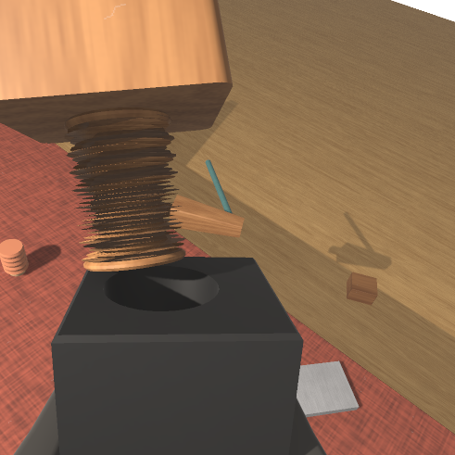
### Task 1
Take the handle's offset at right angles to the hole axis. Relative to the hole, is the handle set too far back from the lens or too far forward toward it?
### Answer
Too far back from the lens, 4 mm.

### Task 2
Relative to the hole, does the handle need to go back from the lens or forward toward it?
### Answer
Forward toward the lens, 4 mm.

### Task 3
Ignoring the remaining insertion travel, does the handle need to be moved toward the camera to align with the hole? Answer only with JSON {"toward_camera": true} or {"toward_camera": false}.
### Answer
{"toward_camera": true}

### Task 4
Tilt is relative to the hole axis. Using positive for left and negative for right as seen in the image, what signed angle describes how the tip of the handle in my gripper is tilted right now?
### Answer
-7°

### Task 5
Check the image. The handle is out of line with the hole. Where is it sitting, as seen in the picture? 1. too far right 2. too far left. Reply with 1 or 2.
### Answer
2

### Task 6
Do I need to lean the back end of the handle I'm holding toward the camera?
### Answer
Yes.
